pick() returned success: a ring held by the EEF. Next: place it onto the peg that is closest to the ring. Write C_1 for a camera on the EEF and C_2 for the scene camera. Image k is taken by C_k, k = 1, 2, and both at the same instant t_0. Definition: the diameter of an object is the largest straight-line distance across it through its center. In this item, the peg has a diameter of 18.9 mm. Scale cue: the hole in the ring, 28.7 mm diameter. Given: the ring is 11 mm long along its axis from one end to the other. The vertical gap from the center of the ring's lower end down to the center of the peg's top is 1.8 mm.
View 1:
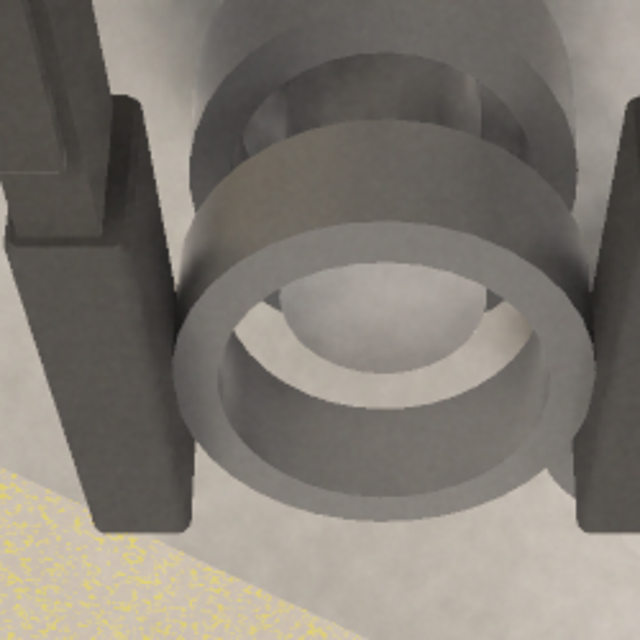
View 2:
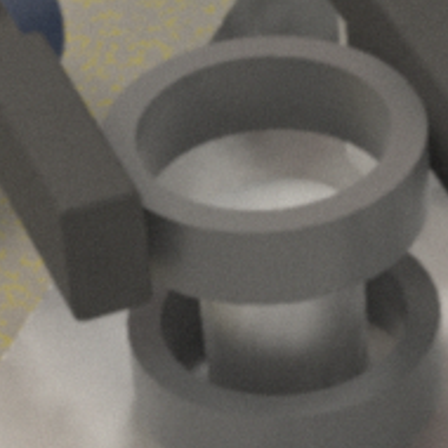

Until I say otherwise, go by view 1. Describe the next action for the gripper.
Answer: It's lined up and straight, so slide it straight on.
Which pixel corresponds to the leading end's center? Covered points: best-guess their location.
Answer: (383, 297)
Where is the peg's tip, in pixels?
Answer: (383, 299)
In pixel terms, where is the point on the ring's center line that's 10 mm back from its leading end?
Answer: (383, 388)
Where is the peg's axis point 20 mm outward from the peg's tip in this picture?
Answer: (383, 481)
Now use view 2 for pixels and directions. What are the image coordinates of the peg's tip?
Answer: (277, 228)
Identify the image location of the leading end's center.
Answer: (269, 205)
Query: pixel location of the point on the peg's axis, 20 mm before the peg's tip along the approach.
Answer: (265, 85)
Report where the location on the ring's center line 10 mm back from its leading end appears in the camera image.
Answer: (264, 134)
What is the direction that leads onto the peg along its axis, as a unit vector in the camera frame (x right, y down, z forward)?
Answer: [0.01, 0.75, 0.66]
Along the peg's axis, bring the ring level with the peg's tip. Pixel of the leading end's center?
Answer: (270, 218)
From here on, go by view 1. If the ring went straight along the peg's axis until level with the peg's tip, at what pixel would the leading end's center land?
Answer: (383, 281)
